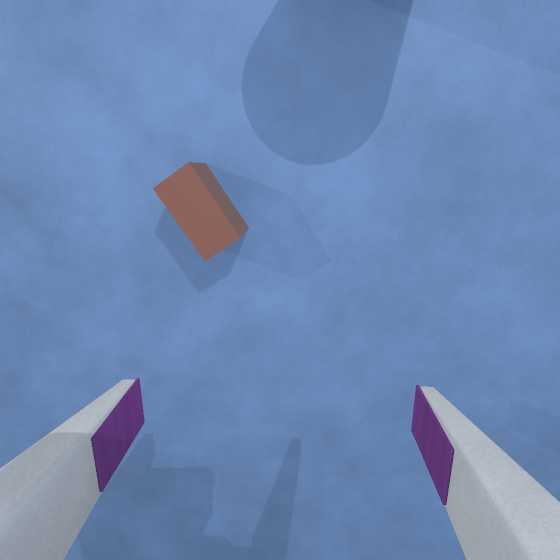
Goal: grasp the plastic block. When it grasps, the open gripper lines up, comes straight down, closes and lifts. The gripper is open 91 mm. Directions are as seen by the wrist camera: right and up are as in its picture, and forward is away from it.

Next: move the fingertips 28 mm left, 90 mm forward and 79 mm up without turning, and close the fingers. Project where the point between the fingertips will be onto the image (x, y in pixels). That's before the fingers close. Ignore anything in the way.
[228, 214]

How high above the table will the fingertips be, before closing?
24 mm

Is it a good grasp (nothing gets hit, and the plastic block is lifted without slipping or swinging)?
Yes

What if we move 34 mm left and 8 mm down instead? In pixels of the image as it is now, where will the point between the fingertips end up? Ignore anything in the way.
[174, 428]

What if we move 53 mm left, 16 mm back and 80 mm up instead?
[93, 149]
